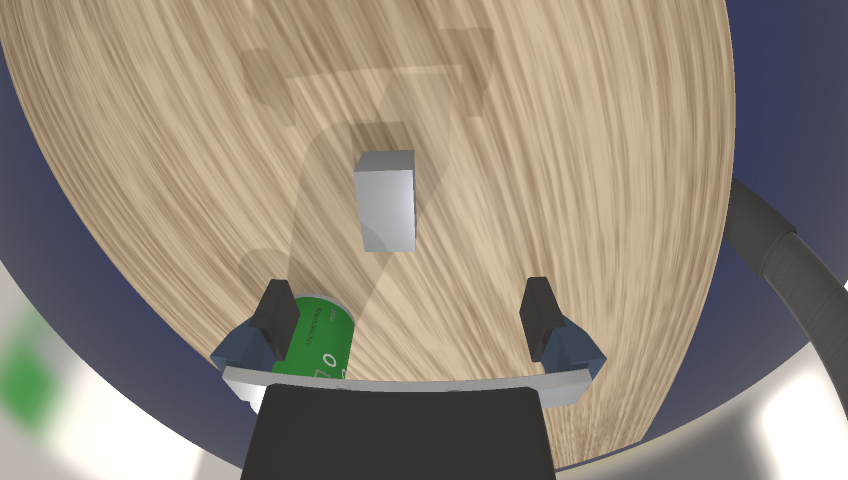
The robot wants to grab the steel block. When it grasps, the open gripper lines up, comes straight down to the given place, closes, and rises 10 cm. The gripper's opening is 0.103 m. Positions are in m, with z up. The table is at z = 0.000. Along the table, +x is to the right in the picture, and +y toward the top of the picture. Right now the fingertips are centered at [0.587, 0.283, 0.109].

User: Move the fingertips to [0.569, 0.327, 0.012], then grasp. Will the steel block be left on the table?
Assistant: Yes

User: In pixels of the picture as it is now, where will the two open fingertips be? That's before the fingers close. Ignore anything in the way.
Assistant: [304, 138] and [466, 131]

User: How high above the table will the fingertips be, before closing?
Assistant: 0.012 m

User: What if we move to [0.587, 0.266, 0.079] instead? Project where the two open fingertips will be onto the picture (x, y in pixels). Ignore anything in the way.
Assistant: [317, 282] and [504, 280]

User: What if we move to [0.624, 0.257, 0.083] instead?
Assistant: [384, 300] and [563, 295]
